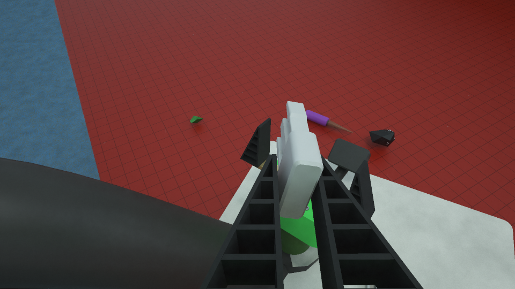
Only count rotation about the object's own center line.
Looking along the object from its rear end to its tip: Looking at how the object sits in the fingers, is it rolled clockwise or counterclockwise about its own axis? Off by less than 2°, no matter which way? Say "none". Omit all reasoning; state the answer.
clockwise
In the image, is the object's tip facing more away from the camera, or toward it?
away
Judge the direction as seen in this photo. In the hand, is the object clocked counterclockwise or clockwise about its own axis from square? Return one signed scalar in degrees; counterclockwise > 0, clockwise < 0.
-12
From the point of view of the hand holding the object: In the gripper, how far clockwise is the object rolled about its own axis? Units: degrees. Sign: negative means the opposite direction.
12
